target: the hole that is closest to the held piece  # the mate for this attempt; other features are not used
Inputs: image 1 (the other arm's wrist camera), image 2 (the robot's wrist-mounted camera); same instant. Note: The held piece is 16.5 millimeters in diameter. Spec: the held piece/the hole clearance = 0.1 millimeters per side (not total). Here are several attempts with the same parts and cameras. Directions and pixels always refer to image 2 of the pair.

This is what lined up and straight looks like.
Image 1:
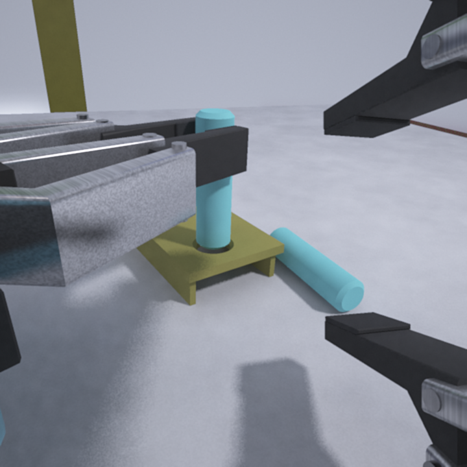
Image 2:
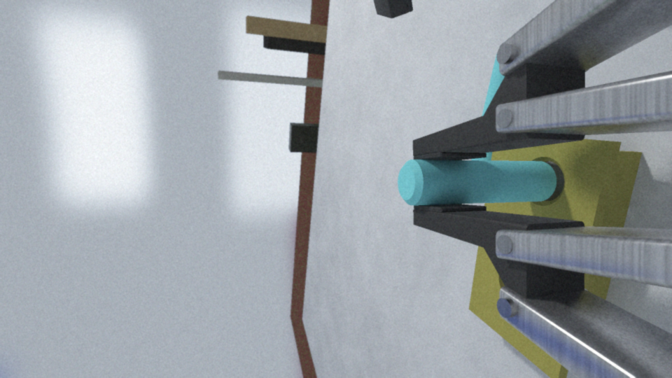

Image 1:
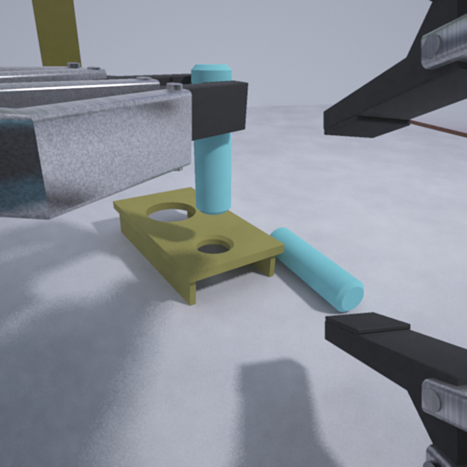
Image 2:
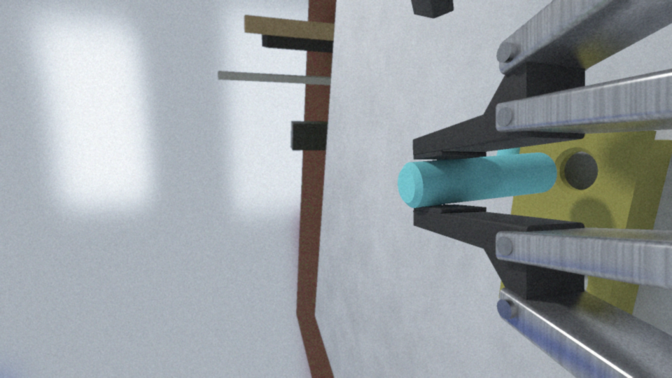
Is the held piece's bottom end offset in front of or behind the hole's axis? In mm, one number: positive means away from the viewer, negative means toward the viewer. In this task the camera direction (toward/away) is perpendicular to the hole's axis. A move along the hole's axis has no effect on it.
0.0

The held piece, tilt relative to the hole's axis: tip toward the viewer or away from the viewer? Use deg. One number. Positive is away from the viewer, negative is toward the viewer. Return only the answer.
0

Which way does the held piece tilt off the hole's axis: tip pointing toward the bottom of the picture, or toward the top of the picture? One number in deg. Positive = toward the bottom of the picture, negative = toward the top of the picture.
-3

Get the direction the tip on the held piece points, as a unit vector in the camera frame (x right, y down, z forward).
[0.95, -0.09, 0.28]

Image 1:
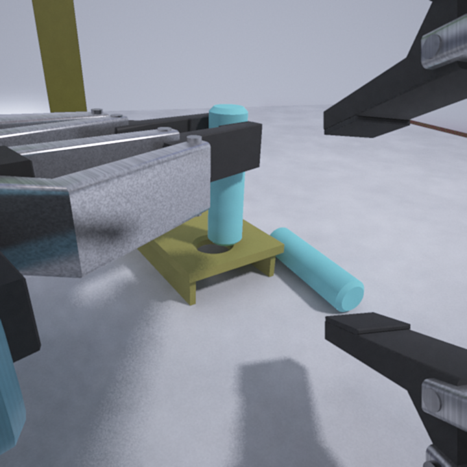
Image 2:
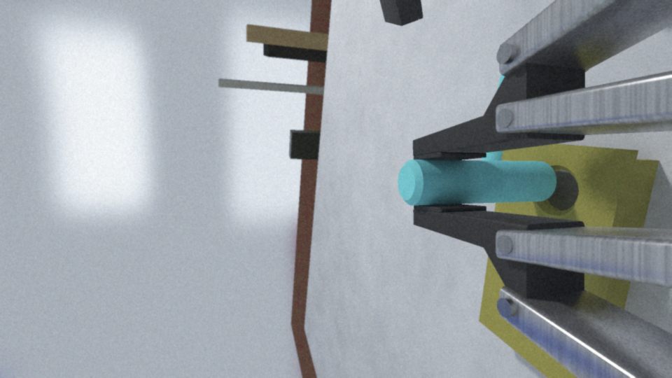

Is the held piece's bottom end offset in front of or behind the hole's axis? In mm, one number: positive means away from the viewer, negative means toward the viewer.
+4.1

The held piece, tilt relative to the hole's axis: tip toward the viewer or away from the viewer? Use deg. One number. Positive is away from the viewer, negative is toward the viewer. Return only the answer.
0

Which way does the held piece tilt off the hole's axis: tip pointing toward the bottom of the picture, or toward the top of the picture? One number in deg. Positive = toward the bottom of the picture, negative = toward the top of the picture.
0

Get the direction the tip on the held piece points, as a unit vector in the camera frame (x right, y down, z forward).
[0.96, -0.01, 0.29]
